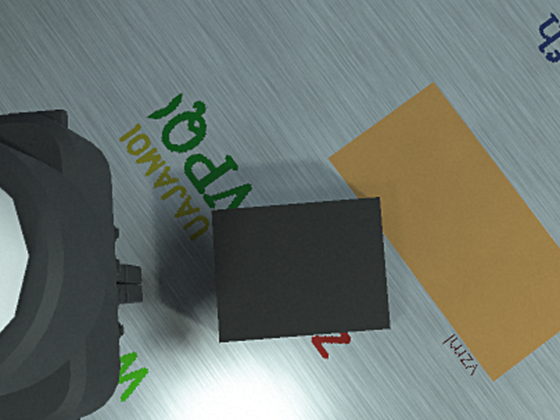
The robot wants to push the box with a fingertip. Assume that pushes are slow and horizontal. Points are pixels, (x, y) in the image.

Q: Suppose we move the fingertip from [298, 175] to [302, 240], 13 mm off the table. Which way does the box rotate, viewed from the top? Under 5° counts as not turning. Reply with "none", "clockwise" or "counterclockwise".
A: none

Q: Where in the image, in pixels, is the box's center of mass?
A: [303, 270]

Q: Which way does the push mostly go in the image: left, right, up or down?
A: down
